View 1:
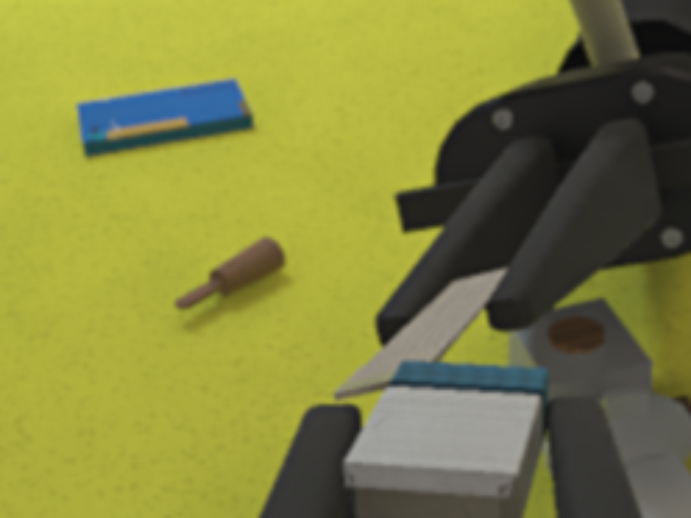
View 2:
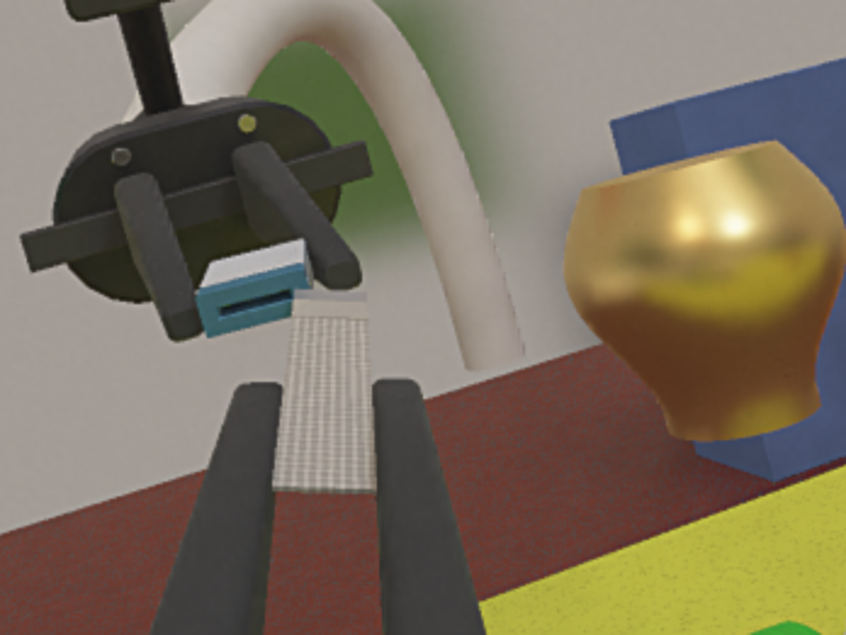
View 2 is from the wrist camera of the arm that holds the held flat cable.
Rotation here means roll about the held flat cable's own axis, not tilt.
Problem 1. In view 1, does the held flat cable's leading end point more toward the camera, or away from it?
toward
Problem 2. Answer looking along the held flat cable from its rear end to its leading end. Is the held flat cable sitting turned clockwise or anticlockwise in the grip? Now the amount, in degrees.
4.3 degrees clockwise
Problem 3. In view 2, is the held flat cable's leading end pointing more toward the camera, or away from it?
away
